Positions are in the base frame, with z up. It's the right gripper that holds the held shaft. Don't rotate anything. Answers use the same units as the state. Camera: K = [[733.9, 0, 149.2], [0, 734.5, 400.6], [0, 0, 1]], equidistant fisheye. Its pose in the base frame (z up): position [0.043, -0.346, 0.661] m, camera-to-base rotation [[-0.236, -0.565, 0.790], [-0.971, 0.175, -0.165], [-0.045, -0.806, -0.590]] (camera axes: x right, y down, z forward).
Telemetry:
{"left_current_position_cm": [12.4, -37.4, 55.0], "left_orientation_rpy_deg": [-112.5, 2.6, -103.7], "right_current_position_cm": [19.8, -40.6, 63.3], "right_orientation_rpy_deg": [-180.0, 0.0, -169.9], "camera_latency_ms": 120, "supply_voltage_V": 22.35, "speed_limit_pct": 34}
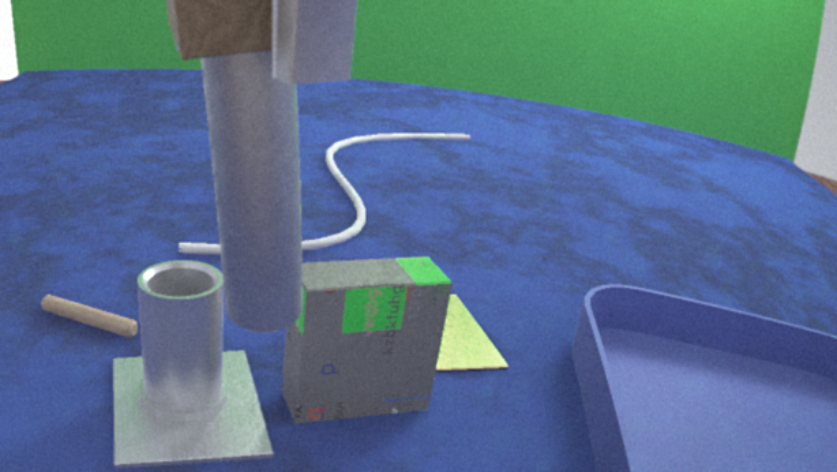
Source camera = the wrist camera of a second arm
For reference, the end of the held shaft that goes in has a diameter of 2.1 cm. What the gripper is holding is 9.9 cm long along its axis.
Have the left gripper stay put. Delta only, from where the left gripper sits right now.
[0.0, 0.0, 0.0]

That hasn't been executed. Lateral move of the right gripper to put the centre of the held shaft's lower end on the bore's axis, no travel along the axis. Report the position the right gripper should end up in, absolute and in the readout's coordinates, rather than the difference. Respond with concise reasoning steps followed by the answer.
Now at [19.8, -40.6, 63.3]
Move by [4.2, 1.2, 0.0]
x: 19.8 + 4.2 = 24.0
y: -40.6 + 1.2 = -39.4
z: 63.3 + 0.0 = 63.3
Answer: [24.0, -39.4, 63.3]
